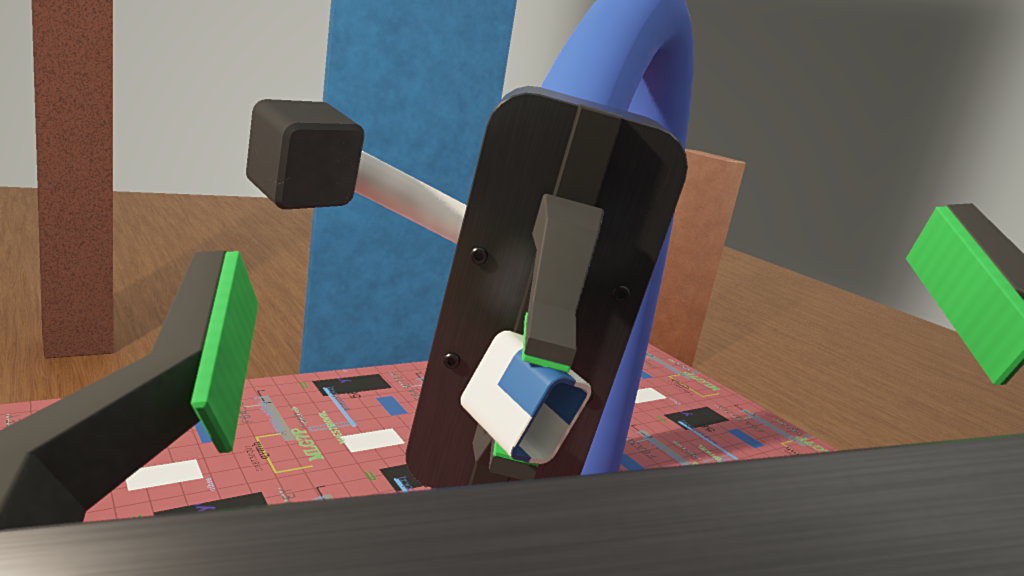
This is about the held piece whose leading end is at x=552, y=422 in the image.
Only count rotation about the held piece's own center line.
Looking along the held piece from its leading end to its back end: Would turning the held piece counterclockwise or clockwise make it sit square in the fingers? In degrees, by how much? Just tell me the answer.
counterclockwise, 18°

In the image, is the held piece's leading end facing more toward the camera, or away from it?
toward

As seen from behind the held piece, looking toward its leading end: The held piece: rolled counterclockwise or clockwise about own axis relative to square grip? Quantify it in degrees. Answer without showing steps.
counterclockwise, 18°
